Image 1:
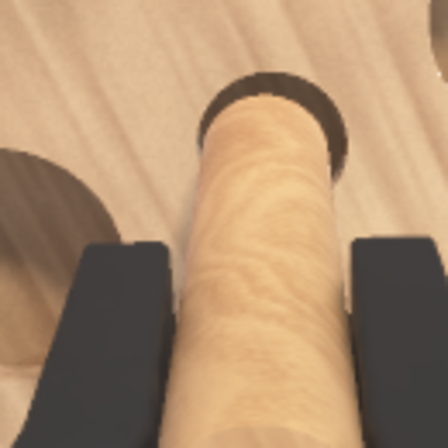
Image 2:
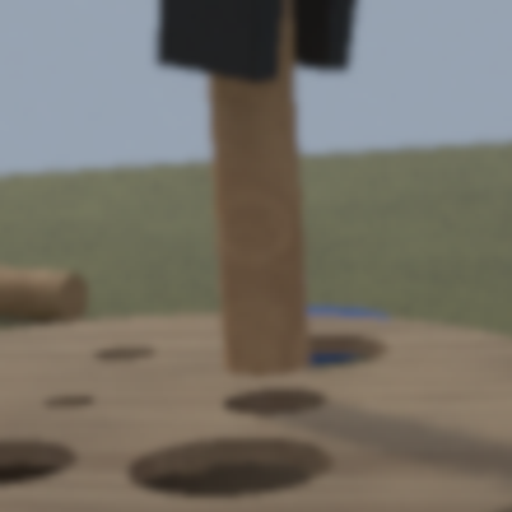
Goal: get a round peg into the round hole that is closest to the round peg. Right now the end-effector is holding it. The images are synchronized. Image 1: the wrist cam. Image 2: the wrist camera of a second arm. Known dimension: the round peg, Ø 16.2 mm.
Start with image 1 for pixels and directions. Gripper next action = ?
It's lined up and straight, so slide it straight in.

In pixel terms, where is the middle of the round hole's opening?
x=272, y=146

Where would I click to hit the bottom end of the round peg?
x=265, y=157

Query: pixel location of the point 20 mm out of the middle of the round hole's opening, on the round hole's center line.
x=271, y=194

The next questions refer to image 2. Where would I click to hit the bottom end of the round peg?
x=267, y=365

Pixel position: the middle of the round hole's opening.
x=275, y=401

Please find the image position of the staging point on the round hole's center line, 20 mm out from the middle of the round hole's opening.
x=269, y=297

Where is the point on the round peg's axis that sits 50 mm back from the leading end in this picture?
x=252, y=99

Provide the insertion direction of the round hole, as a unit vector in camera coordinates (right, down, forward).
[0.06, 0.99, 0.12]

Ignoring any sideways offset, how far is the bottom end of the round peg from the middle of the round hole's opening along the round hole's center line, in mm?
7 mm

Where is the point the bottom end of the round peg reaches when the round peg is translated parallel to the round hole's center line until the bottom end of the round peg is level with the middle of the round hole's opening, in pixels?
x=269, y=402

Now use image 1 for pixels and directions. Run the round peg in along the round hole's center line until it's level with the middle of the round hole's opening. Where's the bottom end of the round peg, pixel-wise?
x=265, y=141
